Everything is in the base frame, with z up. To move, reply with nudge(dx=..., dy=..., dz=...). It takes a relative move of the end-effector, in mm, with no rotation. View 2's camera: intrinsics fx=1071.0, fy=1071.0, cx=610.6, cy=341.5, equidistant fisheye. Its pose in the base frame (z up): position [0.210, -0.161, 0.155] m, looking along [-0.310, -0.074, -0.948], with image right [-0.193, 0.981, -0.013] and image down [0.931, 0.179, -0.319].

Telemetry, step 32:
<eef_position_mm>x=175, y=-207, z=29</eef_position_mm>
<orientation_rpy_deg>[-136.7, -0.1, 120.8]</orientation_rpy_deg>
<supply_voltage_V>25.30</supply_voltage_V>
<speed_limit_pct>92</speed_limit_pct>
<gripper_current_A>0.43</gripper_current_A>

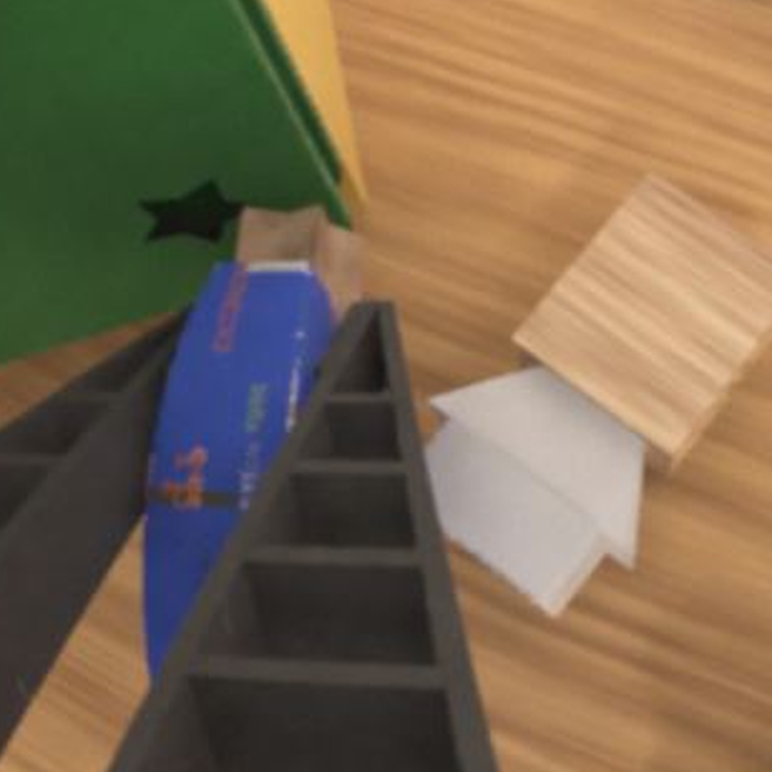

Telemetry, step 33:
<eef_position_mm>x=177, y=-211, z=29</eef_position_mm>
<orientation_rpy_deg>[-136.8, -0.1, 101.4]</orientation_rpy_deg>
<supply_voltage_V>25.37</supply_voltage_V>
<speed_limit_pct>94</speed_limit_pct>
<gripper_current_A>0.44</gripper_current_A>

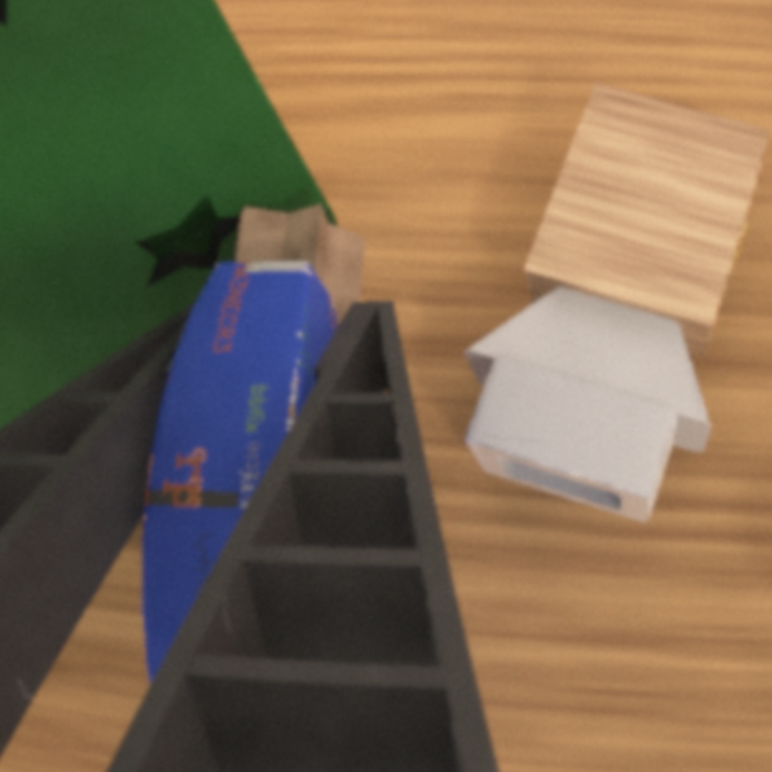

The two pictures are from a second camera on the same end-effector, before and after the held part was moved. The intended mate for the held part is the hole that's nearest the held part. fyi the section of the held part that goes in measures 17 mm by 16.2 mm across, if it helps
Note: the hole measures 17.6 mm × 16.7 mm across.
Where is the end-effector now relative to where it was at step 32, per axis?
x=2, y=-4, z=0
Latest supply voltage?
25.37 V
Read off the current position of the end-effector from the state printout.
x=177, y=-211, z=29
